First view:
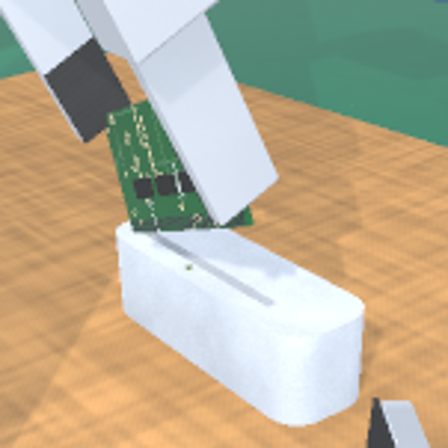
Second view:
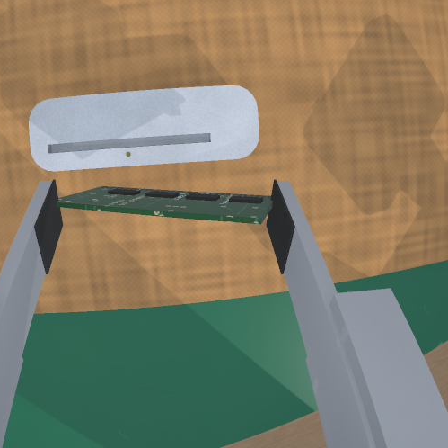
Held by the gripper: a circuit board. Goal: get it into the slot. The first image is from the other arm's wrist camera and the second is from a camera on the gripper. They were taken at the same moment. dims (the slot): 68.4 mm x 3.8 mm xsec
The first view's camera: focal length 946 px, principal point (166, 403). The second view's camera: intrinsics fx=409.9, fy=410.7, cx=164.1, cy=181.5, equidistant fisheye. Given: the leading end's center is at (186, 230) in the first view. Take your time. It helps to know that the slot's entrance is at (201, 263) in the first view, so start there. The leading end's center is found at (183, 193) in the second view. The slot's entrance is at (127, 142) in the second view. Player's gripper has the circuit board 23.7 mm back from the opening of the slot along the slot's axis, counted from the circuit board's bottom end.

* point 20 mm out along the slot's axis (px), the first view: (199, 201)
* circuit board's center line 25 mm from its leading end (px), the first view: (163, 136)
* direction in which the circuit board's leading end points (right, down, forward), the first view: [0.25, 0.93, 0.27]
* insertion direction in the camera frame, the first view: [0.06, 0.82, 0.57]
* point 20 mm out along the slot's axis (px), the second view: (122, 144)
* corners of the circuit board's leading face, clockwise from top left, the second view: (105, 186), (272, 195), (272, 200), (105, 190)
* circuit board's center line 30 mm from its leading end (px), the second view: (149, 208)
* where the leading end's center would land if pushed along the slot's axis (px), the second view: (180, 184)
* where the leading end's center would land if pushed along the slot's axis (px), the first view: (190, 307)
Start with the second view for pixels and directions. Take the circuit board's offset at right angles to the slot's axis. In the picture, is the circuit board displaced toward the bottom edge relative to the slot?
Yes
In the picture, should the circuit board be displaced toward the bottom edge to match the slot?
No
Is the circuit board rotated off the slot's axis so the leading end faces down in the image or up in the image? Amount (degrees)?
up, 0.9°
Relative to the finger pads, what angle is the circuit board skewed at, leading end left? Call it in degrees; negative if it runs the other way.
-21.6
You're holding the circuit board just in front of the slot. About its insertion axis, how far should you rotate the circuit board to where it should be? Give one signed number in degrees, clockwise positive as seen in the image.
-3.7°
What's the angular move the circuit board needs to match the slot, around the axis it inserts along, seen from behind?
3.7 degrees counterclockwise
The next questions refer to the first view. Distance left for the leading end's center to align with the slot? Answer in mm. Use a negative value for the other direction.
-3.8
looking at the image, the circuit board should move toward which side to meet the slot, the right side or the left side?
the right side
